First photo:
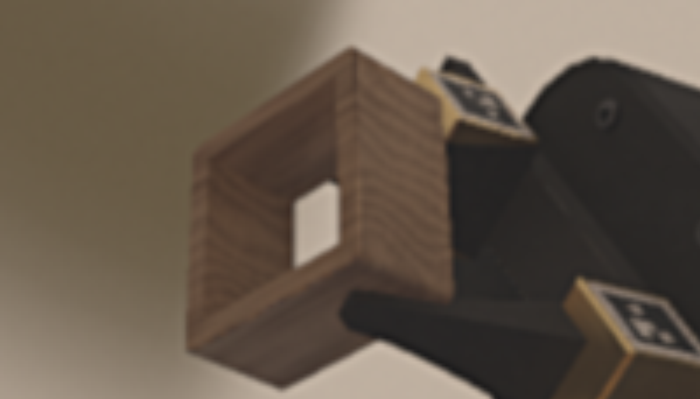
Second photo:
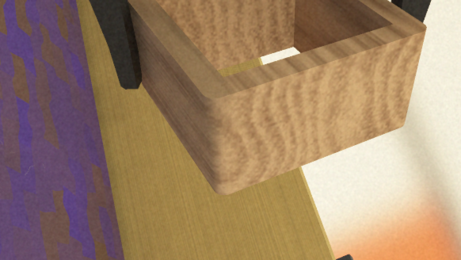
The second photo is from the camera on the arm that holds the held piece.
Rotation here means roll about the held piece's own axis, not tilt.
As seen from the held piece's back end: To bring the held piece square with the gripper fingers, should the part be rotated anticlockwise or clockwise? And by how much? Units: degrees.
clockwise, 27.8°

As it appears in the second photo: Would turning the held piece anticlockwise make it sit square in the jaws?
no
